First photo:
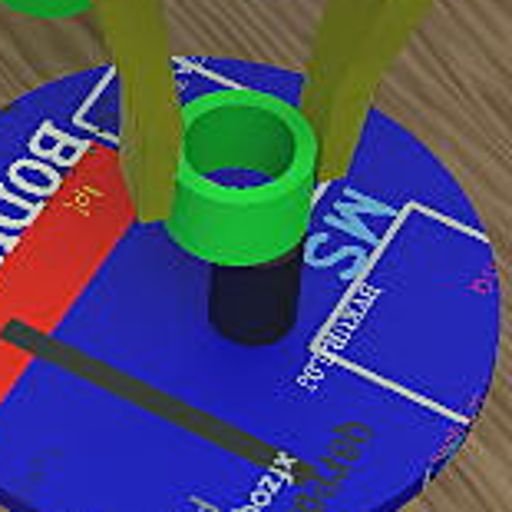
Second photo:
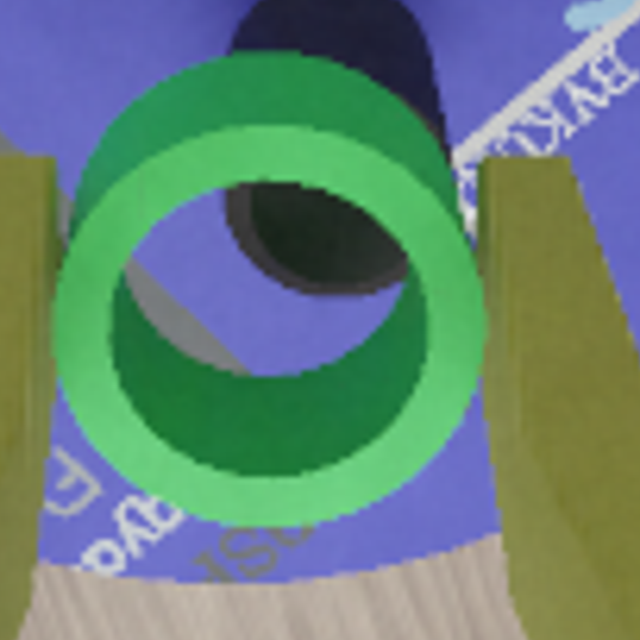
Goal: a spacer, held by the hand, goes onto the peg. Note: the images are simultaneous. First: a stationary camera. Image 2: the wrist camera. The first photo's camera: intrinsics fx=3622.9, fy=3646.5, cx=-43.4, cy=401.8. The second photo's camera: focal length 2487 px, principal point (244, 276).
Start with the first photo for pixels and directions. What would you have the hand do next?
Tilt the spacer's back end 3.5° towards the camera, pivoting on its leading end. Move the spacer 5 mm right and 2 mm away from the camera. Then guide it straight on.

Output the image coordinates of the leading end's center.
(235, 209)

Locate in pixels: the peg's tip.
(261, 223)

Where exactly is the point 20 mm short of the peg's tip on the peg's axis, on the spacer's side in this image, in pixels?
(268, 152)

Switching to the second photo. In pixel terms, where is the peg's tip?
(340, 203)

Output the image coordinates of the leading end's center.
(266, 241)

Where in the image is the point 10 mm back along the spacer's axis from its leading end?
(267, 294)

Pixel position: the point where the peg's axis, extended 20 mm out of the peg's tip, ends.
(351, 327)

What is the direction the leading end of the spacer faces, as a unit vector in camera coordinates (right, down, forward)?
[0.00, -0.35, 0.94]

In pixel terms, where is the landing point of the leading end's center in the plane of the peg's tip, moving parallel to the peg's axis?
(265, 206)

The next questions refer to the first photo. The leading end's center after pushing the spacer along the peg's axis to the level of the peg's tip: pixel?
(233, 230)
